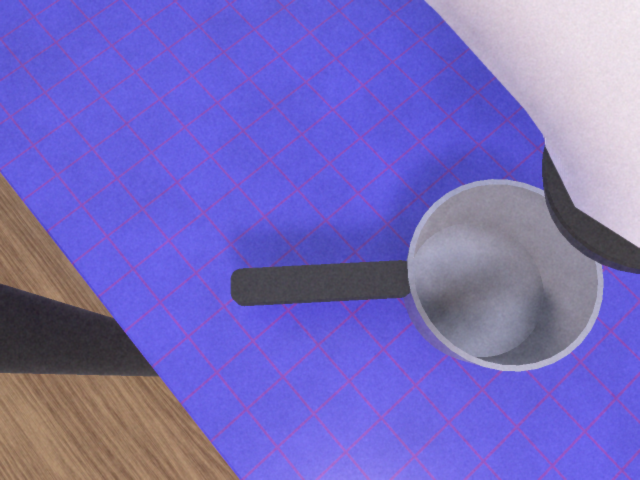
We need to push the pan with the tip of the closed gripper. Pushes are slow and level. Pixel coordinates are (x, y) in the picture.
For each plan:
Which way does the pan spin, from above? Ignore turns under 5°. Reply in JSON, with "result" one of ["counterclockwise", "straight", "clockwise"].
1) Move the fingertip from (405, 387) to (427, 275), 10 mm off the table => {"result": "clockwise"}
